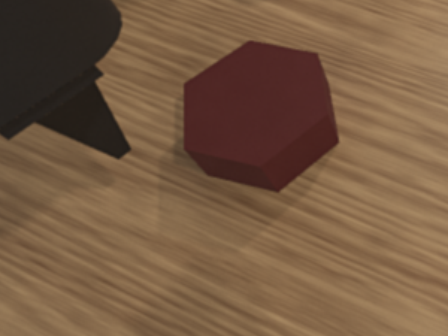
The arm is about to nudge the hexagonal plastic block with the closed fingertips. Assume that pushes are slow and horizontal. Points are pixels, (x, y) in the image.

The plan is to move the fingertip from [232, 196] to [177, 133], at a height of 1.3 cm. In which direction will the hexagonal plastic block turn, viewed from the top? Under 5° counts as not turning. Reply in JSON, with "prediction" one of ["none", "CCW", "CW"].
{"prediction": "CW"}
